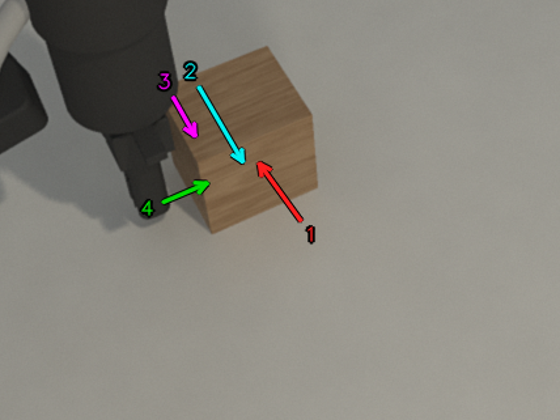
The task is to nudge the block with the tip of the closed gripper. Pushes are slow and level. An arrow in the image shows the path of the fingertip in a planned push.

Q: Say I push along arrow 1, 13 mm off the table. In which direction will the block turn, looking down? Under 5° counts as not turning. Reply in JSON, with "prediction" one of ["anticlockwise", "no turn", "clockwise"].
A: {"prediction": "anticlockwise"}
